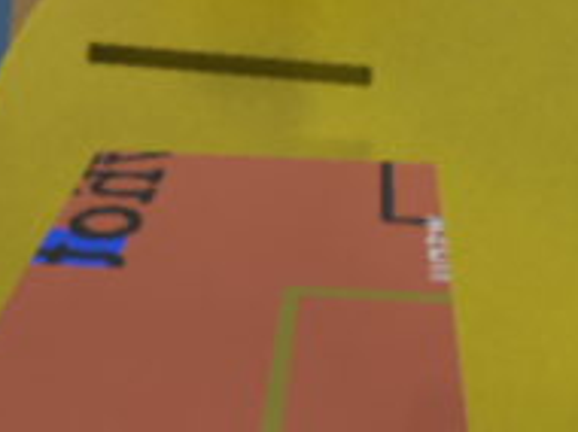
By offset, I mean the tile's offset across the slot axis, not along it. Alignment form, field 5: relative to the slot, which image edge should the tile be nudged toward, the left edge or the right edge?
Left edge

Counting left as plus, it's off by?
-5.1 mm

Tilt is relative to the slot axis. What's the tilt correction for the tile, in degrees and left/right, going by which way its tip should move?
4° left

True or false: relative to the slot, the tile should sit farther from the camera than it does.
False

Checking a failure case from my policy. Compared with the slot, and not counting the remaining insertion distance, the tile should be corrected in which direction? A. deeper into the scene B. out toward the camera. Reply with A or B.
B

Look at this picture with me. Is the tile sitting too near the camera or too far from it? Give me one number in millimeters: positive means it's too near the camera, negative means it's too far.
-2.1 mm

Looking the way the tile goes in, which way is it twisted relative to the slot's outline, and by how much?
Counterclockwise, 4°

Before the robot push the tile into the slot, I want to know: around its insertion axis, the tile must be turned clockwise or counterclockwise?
Clockwise
